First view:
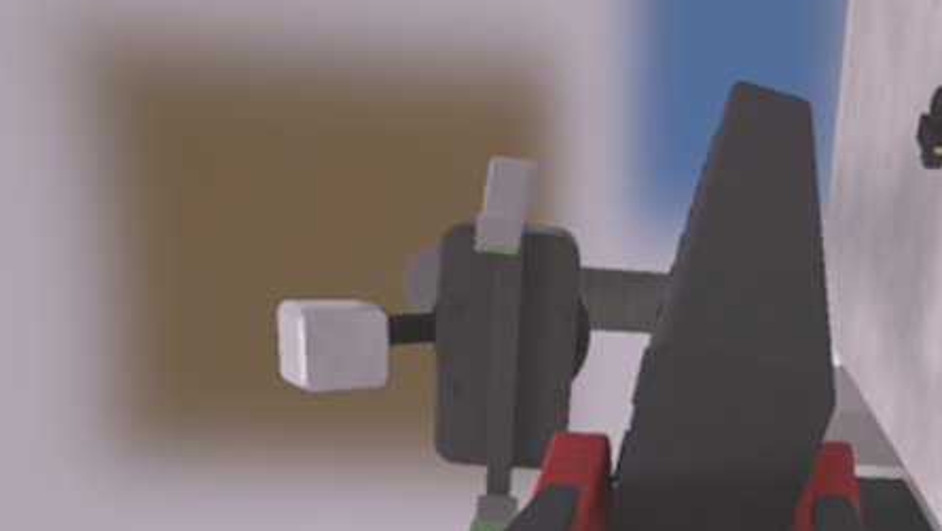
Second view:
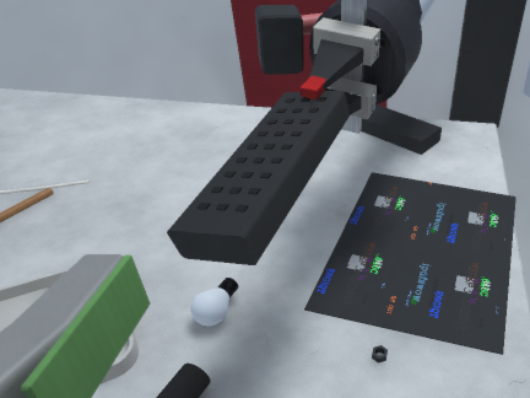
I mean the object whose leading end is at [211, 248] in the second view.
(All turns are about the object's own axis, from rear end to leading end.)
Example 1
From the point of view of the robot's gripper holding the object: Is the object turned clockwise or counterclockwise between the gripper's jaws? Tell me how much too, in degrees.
clockwise, 14.1°
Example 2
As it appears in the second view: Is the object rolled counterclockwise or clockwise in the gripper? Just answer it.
counterclockwise
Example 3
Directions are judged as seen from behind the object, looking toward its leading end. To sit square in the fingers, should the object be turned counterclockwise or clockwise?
counterclockwise
